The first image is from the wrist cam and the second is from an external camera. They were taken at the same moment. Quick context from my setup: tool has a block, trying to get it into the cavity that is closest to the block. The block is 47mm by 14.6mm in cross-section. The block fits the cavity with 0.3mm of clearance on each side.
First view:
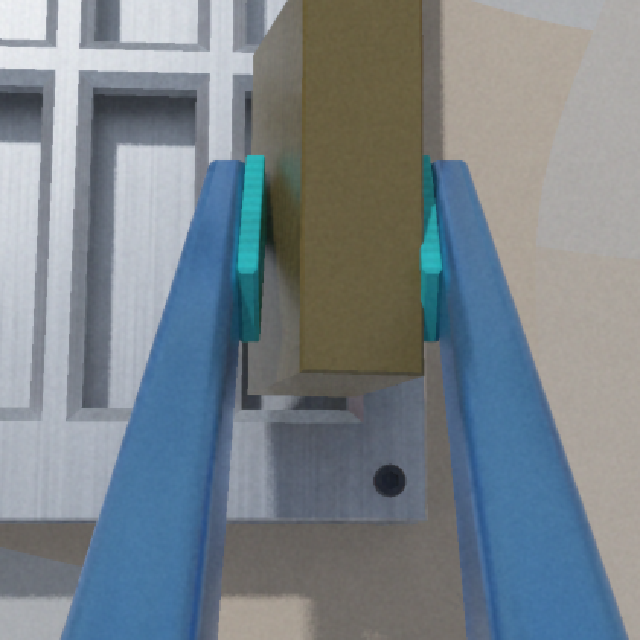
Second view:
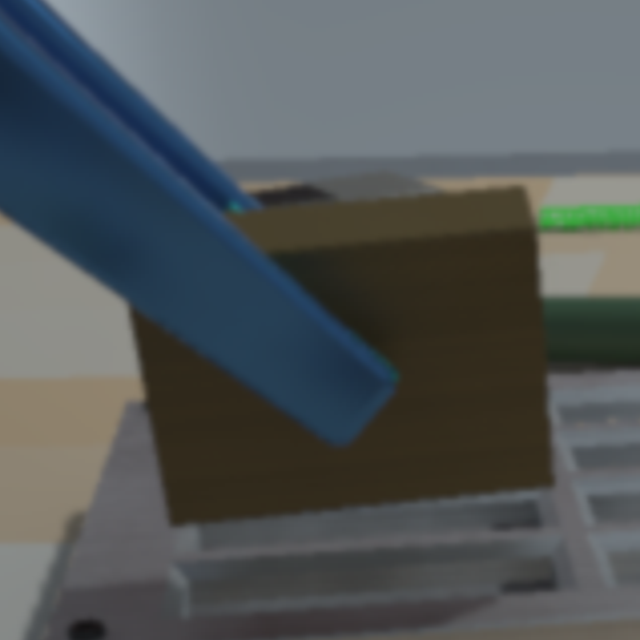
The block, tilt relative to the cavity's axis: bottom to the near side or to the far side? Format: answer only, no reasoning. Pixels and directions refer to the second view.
Far side
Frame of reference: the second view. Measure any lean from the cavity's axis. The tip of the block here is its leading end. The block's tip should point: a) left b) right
a
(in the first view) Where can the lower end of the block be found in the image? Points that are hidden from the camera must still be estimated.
x=302, y=224
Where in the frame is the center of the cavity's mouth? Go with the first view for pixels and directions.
x=296, y=244
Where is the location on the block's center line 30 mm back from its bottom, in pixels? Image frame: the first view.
x=355, y=178
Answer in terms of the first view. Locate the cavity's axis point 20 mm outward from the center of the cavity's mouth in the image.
x=304, y=212
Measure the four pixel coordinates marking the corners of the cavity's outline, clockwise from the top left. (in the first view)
x=245, y=87, x=348, y=89, x=349, y=408, x=241, y=408
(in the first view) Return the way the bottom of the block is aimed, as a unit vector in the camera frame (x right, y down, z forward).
[-0.23, 0.17, 0.96]
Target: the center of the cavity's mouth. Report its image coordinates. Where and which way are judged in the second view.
x=370, y=575
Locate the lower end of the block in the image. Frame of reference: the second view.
x=362, y=481
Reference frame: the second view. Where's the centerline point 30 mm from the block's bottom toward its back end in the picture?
x=333, y=254
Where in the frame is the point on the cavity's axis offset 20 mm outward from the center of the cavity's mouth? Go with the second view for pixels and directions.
x=358, y=425
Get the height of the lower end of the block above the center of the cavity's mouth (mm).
12.7 mm
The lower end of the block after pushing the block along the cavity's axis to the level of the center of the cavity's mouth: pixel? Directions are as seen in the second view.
x=370, y=575
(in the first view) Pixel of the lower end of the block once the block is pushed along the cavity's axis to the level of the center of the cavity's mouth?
x=297, y=244
